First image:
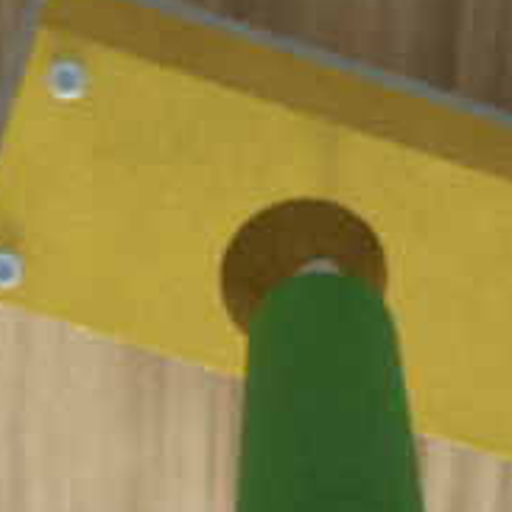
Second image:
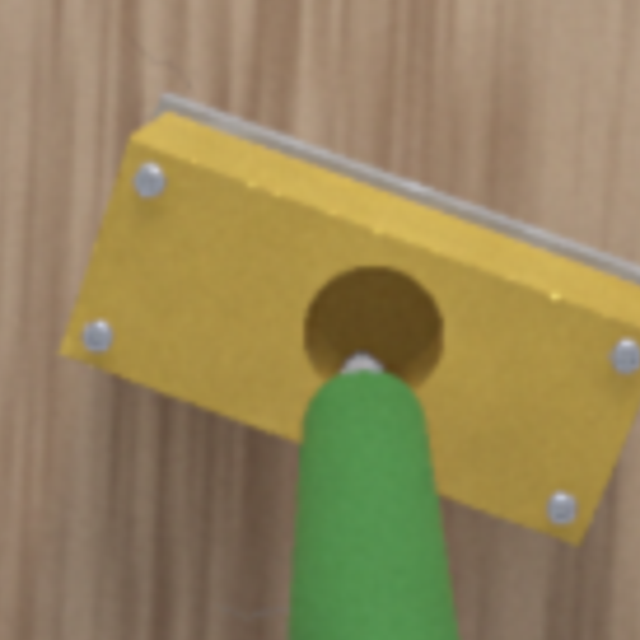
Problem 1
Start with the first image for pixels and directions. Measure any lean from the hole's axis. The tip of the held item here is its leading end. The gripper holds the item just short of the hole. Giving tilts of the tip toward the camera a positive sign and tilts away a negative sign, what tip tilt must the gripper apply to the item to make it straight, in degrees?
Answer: +3.1°
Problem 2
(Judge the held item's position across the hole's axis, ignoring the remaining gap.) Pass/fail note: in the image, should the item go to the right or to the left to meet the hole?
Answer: To the left
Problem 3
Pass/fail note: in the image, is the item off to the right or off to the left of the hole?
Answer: Off to the right
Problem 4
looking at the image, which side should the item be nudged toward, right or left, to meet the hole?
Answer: left
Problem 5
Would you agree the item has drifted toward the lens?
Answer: Yes
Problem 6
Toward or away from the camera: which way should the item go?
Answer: Away from the camera
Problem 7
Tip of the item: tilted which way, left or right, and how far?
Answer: 3.5° to the right
